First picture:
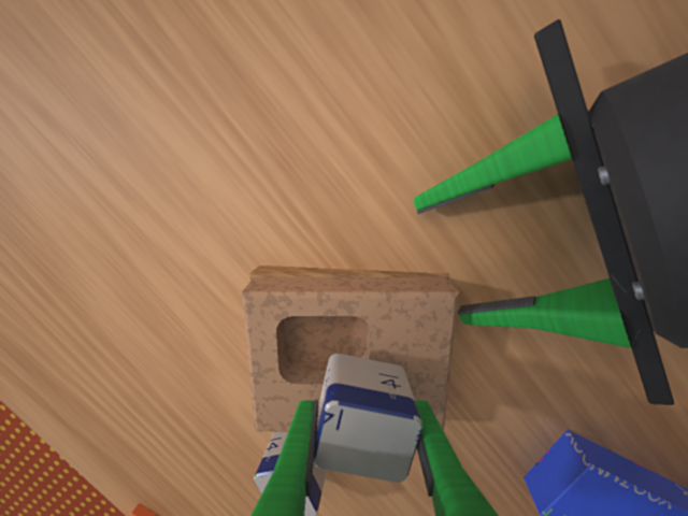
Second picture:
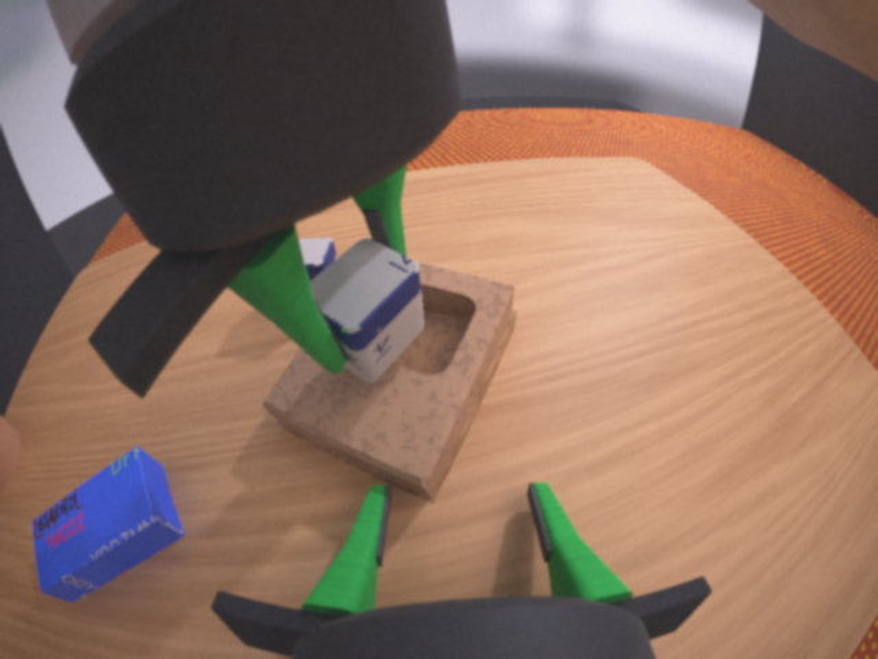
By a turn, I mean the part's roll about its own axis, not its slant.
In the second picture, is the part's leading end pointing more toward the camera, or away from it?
Away

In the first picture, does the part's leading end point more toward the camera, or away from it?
Away

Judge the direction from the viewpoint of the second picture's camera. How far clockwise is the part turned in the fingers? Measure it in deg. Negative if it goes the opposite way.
12
